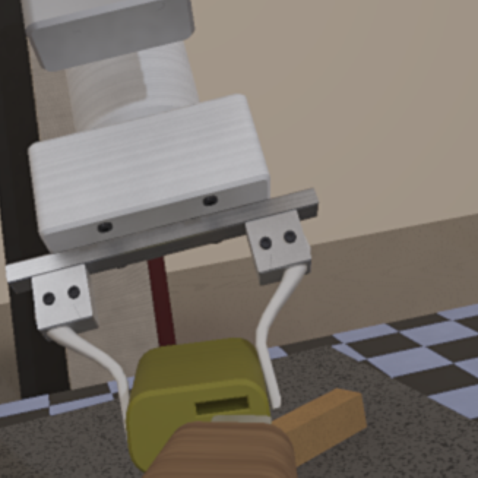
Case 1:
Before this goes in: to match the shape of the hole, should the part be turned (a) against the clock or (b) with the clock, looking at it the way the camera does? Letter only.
a

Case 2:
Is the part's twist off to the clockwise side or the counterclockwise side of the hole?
clockwise

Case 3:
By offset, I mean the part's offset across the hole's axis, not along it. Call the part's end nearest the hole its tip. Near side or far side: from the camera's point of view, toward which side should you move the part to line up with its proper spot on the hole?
Far side

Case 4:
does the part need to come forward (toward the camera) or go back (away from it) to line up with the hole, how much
back, 7.0 mm

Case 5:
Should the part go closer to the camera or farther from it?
Farther

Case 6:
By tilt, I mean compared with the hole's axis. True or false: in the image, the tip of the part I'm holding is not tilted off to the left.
True

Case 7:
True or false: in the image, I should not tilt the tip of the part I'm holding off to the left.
False

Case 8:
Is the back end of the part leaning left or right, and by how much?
Left, 3°

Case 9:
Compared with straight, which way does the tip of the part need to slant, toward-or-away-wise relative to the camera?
Toward the camera

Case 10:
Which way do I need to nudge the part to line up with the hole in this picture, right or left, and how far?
Left, 5.2 mm

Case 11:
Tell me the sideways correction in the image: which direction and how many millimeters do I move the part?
Left, 5.2 mm

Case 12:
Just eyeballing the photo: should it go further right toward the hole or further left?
It should go further left.
